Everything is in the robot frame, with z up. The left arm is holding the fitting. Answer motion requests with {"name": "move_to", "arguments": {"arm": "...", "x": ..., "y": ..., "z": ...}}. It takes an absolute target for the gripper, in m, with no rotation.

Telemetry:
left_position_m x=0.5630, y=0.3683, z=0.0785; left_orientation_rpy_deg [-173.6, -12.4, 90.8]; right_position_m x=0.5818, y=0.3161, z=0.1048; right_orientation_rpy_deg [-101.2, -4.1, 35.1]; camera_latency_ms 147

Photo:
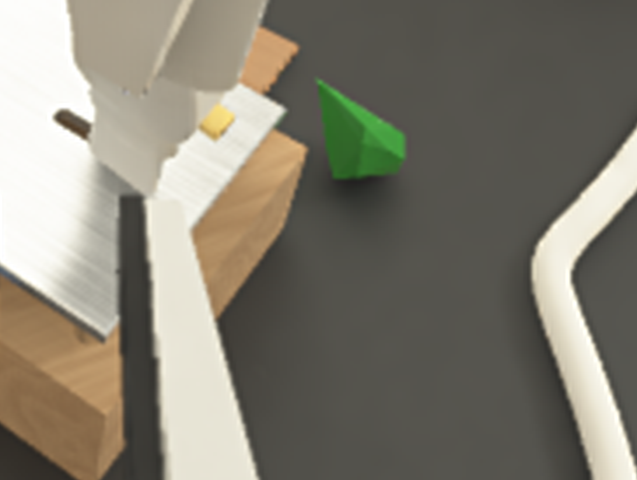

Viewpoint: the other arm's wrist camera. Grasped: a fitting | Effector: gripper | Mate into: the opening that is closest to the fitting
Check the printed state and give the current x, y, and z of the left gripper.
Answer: x=0.5630, y=0.3683, z=0.0785

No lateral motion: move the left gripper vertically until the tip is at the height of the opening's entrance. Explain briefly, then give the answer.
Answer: Now at x=0.5630, y=0.3683, z=0.0785
Move by x=0.0000, y=0.0000, z=-0.0010
x: 0.5630 + 0.0000 = 0.5630
y: 0.3683 + 0.0000 = 0.3683
z: 0.0785 - 0.0010 = 0.0775
Final answer: {"name": "move_to", "arguments": {"arm": "left", "x": 0.5630, "y": 0.3683, "z": 0.0775}}
